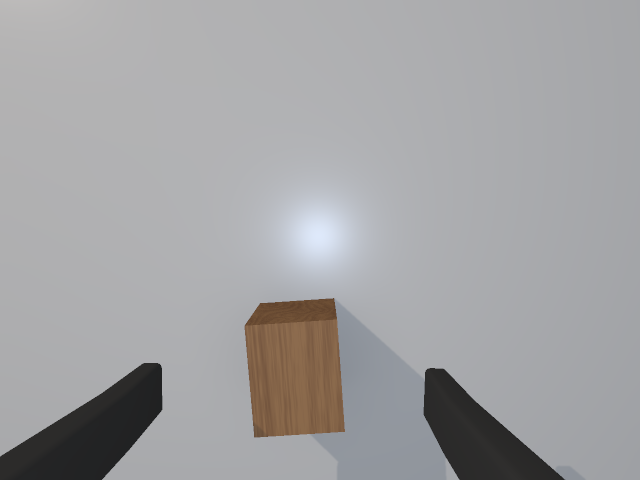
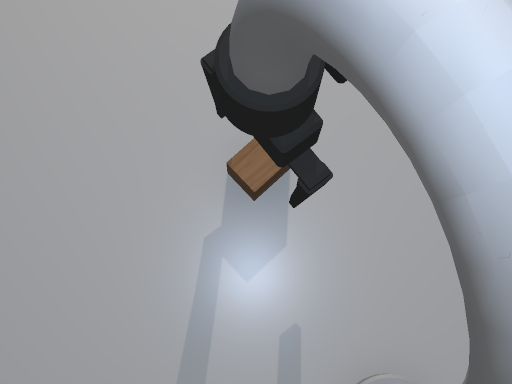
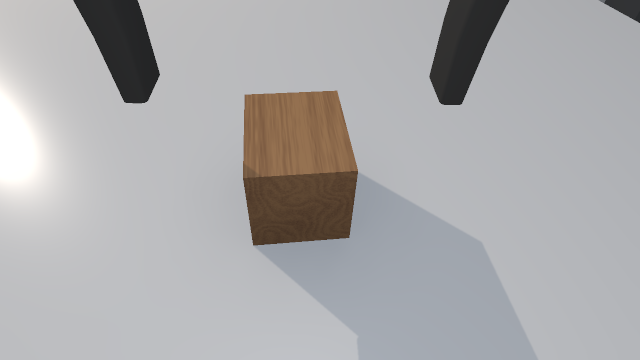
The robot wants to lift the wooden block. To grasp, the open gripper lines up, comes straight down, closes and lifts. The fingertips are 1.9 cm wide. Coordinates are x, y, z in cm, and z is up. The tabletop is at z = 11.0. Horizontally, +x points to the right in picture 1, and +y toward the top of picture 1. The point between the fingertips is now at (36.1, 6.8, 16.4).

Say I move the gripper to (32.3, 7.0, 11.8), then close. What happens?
A finger hits the wooden block on the way in.
